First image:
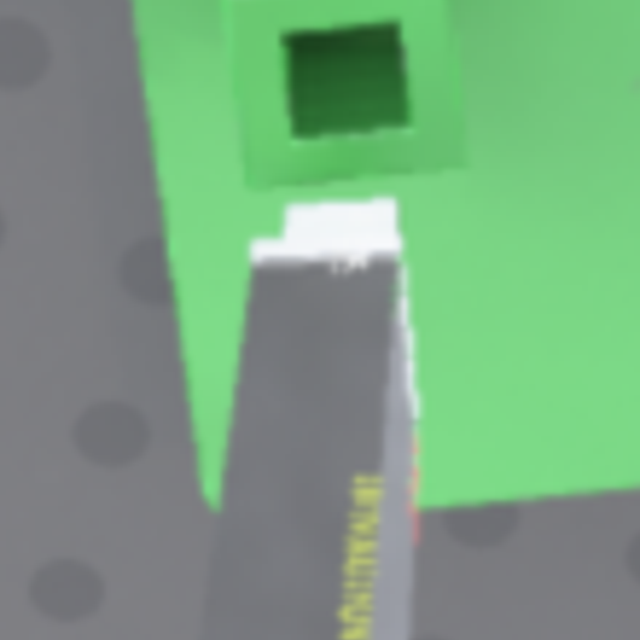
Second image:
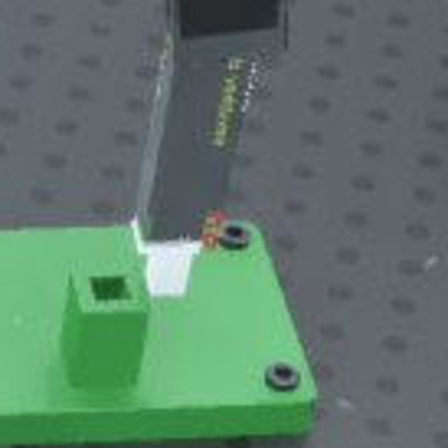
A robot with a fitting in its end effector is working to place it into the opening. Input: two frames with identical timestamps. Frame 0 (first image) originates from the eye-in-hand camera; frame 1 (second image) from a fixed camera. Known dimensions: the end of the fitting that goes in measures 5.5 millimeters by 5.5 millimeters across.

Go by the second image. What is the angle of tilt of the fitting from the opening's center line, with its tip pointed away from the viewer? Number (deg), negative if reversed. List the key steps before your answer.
Tip at (164, 284)
30 mm back along its center line: (192, 142)
If it were straight, that would be at (189, 134)
The difference has a component of 7.5 px toward the viewer
At about 3.67 px/mm, that's 7.5 / 3.67 = 2.0 mm
Its rear end leans asin(2.0 / 30) = 4° that way, so its tip points away from the viewer
=> 4
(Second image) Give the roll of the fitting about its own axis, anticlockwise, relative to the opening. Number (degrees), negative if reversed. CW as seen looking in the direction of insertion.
-1
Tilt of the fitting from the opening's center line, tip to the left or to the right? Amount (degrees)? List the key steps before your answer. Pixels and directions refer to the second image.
Tip at (164, 284)
30 mm back along its center line: (192, 142)
If it were straight, that would be at (189, 134)
The difference has a component of 3.5 px to the right
At about 6.32 px/mm, that's 3.5 / 6.32 = 0.6 mm
Its rear end leans asin(0.6 / 30) = 1° that way, so its tip points to the left
=> Left, 1°
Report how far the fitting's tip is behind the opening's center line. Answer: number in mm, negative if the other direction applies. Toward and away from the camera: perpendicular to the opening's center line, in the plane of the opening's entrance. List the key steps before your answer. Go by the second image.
The second image: tip at (164, 284), opening at (110, 288)
The first image: tip at (347, 248), opening at (346, 82)
Let g be the gap along the axis, d the offset away from the second image's camera, and s the offset to the right in the second image
s ≈ 8.8 mm
In the second image it looks 1.9 mm out along the axis: 0.79 g + 0.61 d - 0.01 s = 1.9
In the first image it looks -0.3 mm across the axis (right is positive): 0.97 d - 0.23 s = -0.3
Solving: g = 1.1 mm, d = 1.8 mm
=> 1.8
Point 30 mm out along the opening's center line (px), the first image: (361, 382)
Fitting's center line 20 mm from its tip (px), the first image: (328, 452)
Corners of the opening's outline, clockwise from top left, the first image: (279, 34), (400, 21), (412, 129), (292, 142)
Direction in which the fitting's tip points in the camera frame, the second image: [-0.04, 0.64, 0.77]
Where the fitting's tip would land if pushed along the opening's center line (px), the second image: (163, 289)
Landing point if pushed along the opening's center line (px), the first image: (347, 238)
